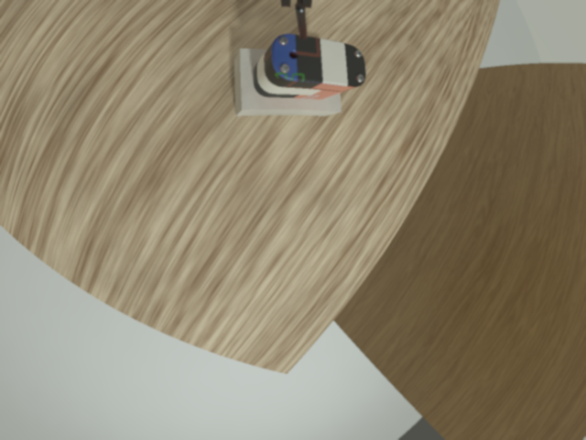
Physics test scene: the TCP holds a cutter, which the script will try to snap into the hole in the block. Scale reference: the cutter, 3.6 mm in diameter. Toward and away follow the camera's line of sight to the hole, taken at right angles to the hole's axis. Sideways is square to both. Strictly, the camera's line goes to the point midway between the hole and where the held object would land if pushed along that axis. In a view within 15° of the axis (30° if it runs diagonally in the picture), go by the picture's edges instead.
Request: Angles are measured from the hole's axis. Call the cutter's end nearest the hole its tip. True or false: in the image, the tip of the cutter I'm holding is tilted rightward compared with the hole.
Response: True
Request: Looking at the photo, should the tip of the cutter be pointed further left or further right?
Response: It should be pointed further left.
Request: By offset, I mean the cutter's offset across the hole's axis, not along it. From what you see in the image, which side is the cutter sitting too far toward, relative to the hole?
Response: The left
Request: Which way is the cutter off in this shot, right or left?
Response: It's off to the left.
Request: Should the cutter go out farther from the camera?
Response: No
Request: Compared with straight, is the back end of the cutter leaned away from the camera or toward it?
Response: Toward the camera
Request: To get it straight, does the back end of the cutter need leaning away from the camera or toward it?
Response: Away from the camera
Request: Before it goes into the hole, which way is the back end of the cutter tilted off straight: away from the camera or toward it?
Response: The back end is tilted 18.2° toward the camera.
